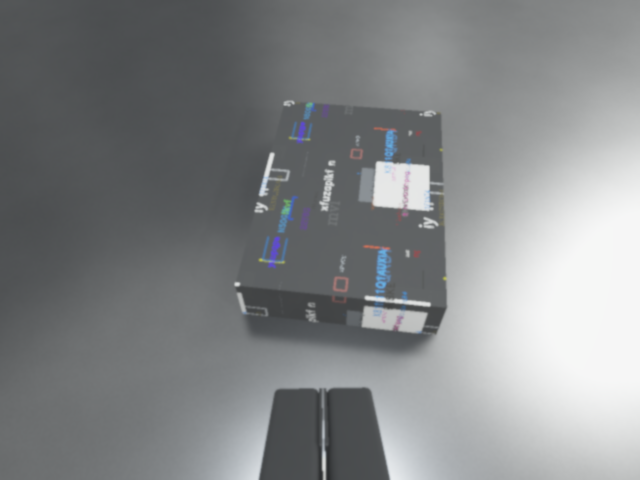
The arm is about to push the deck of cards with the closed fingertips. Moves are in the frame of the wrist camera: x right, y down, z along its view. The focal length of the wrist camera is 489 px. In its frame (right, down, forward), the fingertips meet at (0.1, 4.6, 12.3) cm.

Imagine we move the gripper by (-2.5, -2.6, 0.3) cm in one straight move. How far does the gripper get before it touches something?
All the way
